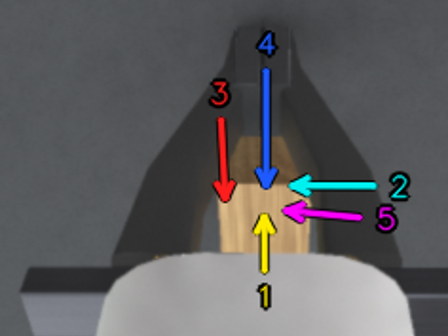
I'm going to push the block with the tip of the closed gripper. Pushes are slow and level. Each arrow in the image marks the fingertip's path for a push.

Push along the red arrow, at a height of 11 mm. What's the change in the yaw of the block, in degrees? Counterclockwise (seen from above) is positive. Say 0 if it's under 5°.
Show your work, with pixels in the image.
The push goes from (221, 119) to (225, 198).
In the image, it goes mostly down.
The center of mass is at (265, 199).
The push's line passes left of the center of mass.
Pushing down, left of the center of mass, turns it counterclockwise.
Answer: 28
